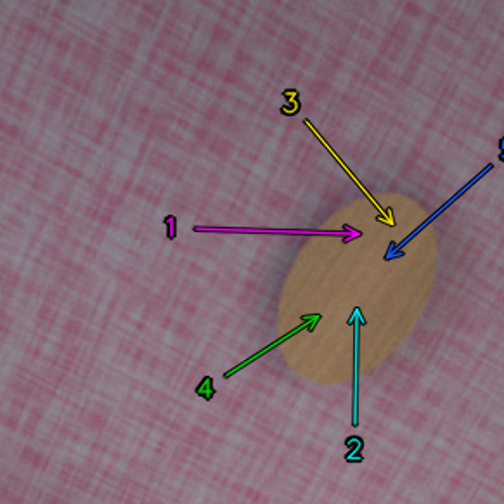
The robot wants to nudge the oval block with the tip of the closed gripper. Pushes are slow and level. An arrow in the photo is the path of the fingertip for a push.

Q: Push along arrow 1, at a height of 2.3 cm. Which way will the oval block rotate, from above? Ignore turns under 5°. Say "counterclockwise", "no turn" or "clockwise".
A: clockwise

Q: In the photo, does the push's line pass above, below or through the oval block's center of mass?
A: Above it

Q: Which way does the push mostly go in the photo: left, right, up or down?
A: right

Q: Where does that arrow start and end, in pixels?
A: From (195, 228) to (358, 234)
